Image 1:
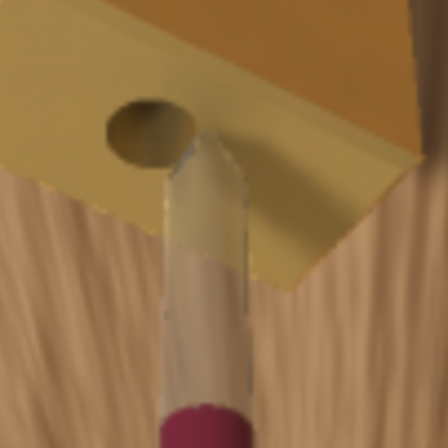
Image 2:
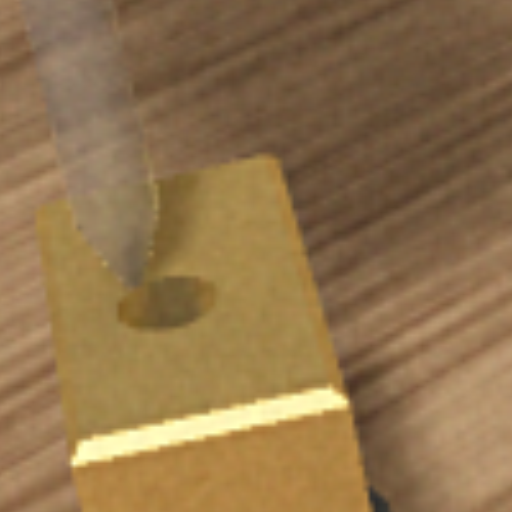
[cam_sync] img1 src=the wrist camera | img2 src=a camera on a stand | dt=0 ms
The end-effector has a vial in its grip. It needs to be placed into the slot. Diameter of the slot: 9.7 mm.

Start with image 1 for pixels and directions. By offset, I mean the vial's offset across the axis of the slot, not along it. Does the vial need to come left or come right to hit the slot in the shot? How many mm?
Left, 5.5 mm
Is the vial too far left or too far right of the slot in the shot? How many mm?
Right, 5.5 mm
